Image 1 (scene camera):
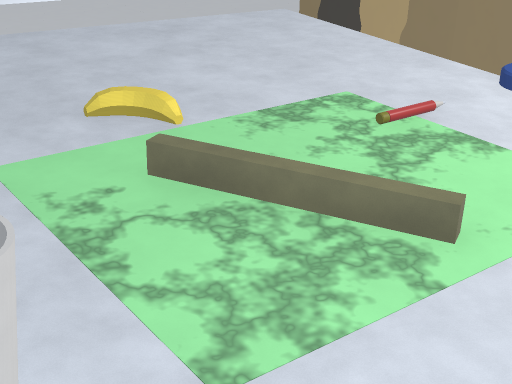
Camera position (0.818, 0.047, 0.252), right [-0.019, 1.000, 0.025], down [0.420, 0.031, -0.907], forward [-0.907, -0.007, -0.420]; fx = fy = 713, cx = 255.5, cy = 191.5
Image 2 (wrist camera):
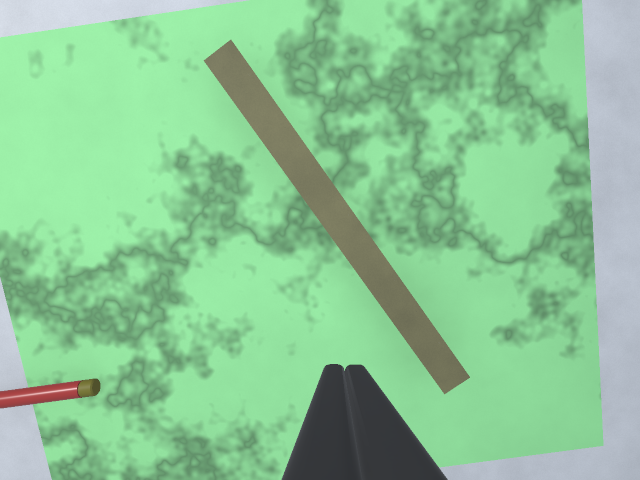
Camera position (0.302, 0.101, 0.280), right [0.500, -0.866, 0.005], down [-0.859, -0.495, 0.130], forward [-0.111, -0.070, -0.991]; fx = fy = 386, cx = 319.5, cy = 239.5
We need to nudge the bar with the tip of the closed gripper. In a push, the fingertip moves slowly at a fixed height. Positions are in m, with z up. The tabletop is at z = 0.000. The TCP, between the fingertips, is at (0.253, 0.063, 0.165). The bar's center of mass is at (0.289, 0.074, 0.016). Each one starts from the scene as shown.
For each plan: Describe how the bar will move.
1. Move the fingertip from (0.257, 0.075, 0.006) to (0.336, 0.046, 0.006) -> It slides, and turns counterclockwise by about 30° (seen from above).
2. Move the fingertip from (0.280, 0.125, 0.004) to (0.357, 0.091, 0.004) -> It slides, and turns clockwise by about 30° (seen from above).
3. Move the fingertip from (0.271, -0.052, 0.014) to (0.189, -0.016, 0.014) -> It slides, and turns clockwise by about 25° (seen from above).
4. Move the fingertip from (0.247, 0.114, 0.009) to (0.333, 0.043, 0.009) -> It slides, and turns clockwise by about 30° (seen from above).
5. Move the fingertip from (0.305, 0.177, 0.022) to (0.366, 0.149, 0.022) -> It slides, and turns clockwise by about 20° (seen from above).
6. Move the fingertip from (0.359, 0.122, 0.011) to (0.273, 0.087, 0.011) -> It slides, and turns counterclockwise by about 20° (seen from above).
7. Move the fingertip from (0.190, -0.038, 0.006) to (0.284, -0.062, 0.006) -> It slides, and turns counterclockwise by about 20° (seen from above).
